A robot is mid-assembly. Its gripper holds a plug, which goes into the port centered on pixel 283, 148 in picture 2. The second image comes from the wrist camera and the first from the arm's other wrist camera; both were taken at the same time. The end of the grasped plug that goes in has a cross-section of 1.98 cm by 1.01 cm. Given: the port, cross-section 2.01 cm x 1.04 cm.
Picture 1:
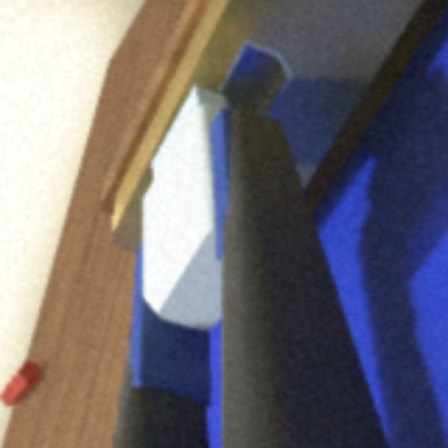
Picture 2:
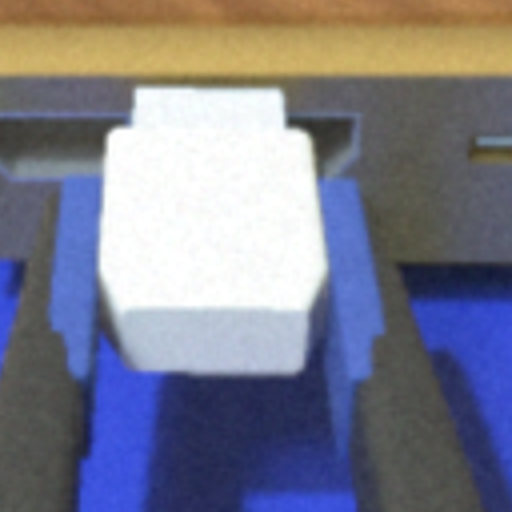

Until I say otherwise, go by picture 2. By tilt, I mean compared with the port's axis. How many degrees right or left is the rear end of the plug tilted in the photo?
3° right.
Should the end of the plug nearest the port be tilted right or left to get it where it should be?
right
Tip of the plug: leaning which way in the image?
Left
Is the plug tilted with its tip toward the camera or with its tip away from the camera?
It's tilted 2° with its tip toward the camera.
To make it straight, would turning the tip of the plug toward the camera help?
No
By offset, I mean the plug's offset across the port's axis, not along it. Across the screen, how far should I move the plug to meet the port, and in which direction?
11 mm to the right
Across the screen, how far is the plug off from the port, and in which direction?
11 mm to the left
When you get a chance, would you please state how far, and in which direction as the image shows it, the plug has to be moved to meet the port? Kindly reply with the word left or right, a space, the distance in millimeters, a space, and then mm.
right 11 mm
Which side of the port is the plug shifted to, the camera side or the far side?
The camera side, 7 mm.
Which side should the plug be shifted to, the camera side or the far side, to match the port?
The far side, 7 mm.
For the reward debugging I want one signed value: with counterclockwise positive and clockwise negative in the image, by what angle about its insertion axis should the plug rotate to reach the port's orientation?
3°
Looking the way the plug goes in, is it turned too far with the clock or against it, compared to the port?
With it
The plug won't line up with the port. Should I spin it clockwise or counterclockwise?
Spin it 3° counterclockwise.
